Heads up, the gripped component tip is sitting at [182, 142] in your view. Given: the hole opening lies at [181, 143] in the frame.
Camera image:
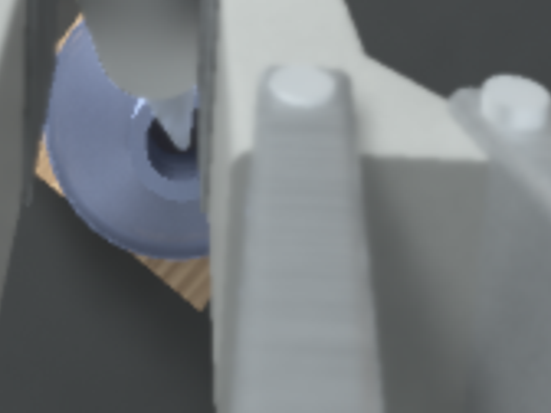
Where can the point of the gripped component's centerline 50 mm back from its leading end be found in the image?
[153, 27]
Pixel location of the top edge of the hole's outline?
[181, 104]
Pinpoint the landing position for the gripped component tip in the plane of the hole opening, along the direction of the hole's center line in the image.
[182, 142]
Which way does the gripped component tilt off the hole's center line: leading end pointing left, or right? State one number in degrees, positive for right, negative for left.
+5
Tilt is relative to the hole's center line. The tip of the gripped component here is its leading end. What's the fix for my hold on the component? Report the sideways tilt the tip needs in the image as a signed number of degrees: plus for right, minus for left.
-5°
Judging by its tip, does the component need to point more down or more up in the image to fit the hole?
up
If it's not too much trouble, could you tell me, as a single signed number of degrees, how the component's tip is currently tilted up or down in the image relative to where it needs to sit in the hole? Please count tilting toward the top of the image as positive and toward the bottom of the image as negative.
-20°
